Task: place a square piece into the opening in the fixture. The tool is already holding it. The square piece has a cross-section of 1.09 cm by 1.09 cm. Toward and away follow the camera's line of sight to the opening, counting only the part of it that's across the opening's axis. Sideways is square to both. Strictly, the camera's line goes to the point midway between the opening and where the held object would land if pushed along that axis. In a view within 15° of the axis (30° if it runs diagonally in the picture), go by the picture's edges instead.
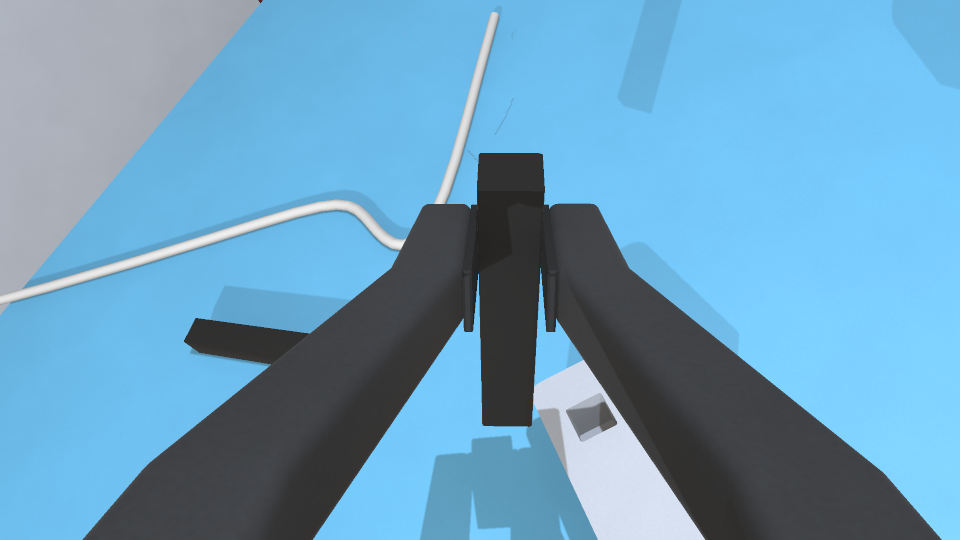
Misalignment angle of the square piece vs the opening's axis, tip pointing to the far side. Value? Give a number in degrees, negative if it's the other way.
0
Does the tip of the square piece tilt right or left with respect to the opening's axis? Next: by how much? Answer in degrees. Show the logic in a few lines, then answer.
Tip at (507, 406)
50 mm back along its center line: (509, 234)
If it were straight, that would be at (418, 272)
The difference has a component of 97.9 px right
At about 5.7 px/mm, that's 97.9 / 5.7 = 17.2 mm
Its back end leans asin(17.2 / 50) = 20° that way, so its tip points left
=> left, 20 degrees
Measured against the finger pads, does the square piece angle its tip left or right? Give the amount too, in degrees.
left, 1 degree
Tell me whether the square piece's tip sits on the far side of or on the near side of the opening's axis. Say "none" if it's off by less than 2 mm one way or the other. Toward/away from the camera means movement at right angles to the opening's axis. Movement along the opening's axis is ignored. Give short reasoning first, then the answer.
Tip at (507, 406), opening at (591, 416)
Gap along the axis ≈ 42.4 mm
Pushed straight in, it lands at (555, 480)
Its miss has a component of 37.3 px to the near side
Scale that way ≈ 3.37 px/mm
Offset = 37.3 / 3.37 = 11.1 mm
=> near side
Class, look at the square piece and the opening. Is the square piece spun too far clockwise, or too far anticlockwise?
clockwise
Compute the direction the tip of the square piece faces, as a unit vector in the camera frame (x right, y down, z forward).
[0.01, 0.74, 0.67]
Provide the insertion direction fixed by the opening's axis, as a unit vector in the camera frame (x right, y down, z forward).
[0.33, 0.60, 0.73]
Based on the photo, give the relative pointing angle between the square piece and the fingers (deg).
74 degrees
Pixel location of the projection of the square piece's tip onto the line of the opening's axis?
(551, 334)
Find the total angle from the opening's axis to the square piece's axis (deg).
20 degrees
